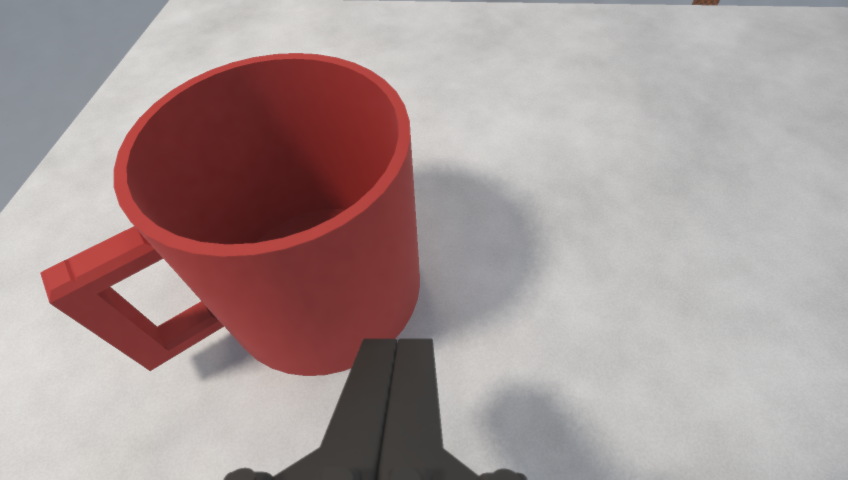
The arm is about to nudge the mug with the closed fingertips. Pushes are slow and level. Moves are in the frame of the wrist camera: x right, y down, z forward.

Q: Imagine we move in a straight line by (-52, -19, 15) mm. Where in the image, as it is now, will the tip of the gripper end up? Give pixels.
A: (226, 285)

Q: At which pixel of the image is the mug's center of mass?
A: (292, 242)

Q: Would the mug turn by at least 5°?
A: Yes.

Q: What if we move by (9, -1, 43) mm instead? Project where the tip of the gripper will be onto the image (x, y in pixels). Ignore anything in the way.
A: (430, 328)

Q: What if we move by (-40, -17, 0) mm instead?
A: (244, 300)

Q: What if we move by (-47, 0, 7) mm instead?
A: (228, 358)

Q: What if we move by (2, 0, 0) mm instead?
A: (405, 365)
